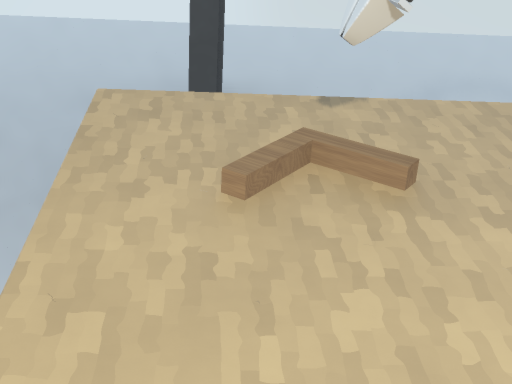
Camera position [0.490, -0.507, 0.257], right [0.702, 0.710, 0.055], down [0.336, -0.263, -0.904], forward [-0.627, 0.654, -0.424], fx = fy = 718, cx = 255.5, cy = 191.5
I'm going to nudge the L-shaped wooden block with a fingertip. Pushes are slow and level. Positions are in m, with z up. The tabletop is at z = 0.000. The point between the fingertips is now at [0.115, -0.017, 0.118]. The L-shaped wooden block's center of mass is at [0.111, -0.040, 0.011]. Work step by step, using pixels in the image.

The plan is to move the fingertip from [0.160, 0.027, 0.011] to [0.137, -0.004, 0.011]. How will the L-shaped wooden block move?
Center of mass: [313, 160]
Path: [401, 160] to [360, 160]
Looking along the push, its line passes 0.001 m right of the center of mass.
The fingertip meets that side 48° from head-on, so it slides along it, and the force ends up left of the center of mass.
That turns it clockwise.
Answer: It slides, and turns clockwise by about 10° (seen from above).
